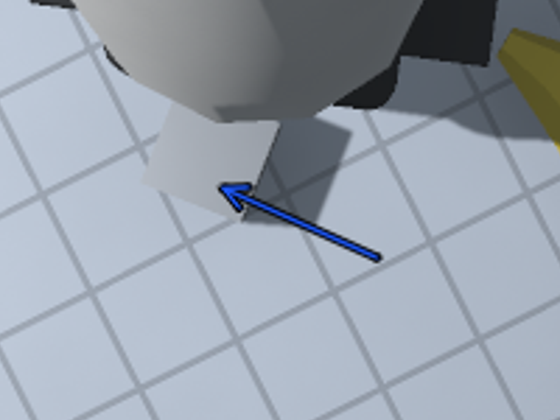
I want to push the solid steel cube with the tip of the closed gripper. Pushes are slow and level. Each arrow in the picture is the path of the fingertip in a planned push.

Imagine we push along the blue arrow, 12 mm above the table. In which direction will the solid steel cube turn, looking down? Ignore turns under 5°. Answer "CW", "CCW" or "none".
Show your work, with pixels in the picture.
The push goes from [377, 257] to [223, 188].
In the picture, it goes mostly left.
The center of mass is at [212, 154].
The push's line passes below the center of mass.
Pushing left, below the center of mass, turns it clockwise.
Answer: CW
